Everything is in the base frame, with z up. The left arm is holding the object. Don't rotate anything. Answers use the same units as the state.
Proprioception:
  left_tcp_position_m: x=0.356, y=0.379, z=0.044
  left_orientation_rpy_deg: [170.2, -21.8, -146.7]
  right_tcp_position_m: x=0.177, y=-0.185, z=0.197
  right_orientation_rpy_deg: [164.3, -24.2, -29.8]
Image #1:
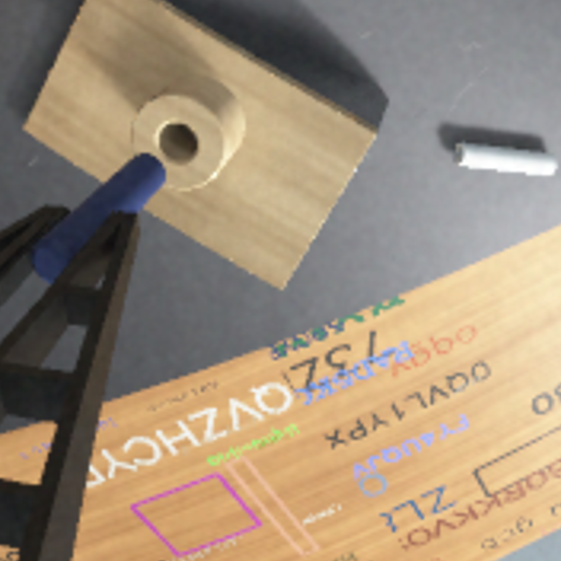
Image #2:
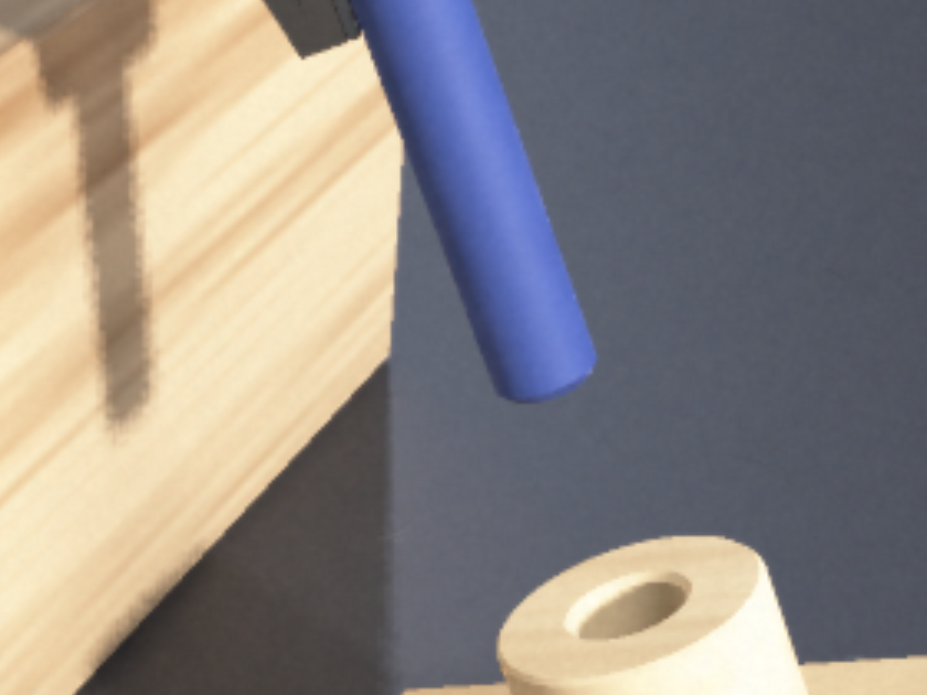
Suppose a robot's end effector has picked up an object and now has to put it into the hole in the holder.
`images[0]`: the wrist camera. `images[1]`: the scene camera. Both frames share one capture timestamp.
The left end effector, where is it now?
x=0.356, y=0.379, z=0.044
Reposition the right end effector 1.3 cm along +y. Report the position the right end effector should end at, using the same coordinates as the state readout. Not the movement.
x=0.177, y=-0.172, z=0.197
